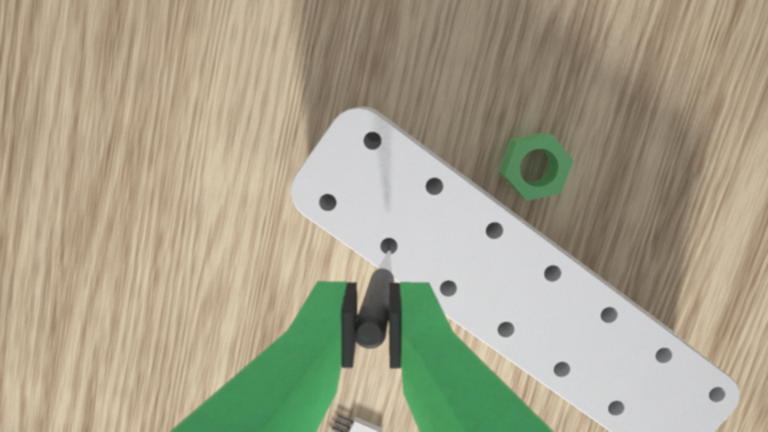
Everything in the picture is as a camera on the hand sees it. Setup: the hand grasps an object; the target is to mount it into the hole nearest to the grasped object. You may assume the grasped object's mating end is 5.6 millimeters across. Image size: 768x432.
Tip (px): x=389, y=252
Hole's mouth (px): x=388, y=246
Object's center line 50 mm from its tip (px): x=381, y=284
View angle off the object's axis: 10.1 degrees
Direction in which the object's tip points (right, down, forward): [0.06, -0.10, 0.99]

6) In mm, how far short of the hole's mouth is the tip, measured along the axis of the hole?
Hard to tell when looking along the axis: about 0 to 10 mm. A look from the side would settle it.
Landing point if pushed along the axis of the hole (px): x=389, y=247
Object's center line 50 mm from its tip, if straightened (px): x=390, y=302

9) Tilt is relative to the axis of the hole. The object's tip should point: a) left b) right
a

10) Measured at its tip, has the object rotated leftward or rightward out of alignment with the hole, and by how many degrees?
Rightward, 2.9°

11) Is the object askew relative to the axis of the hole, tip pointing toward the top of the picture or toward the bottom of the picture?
Down

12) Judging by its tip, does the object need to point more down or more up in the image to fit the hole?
up

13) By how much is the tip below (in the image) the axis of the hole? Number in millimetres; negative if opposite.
0
